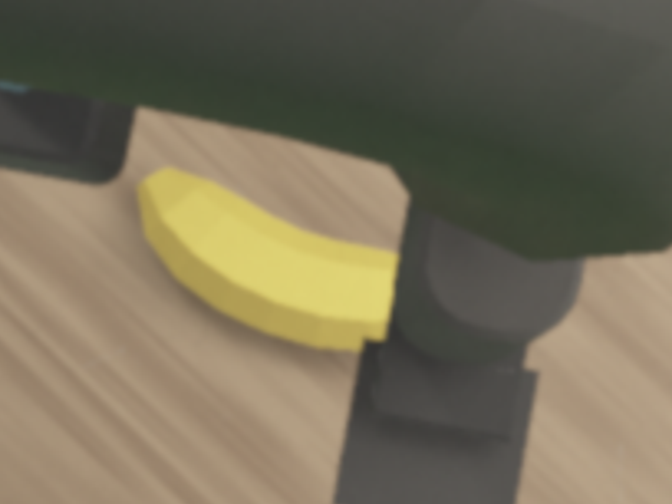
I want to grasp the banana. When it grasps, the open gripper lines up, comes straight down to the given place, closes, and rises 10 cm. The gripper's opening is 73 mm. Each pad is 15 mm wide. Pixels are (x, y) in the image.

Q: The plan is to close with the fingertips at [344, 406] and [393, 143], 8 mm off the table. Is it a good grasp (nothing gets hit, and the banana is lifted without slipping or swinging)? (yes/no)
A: yes
